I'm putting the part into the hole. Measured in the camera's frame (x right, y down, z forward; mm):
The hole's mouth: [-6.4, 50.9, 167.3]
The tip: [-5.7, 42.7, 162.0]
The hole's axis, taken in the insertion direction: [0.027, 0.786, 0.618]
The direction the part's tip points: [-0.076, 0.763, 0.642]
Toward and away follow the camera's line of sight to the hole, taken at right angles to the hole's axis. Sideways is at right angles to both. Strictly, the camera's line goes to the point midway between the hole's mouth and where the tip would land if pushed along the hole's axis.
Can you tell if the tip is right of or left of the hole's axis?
right

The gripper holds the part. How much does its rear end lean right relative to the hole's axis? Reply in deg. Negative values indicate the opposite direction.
6

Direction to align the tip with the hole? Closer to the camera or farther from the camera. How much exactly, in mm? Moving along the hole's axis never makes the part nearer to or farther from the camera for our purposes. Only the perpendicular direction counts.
closer, 0.8 mm

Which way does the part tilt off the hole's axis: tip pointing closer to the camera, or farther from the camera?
farther
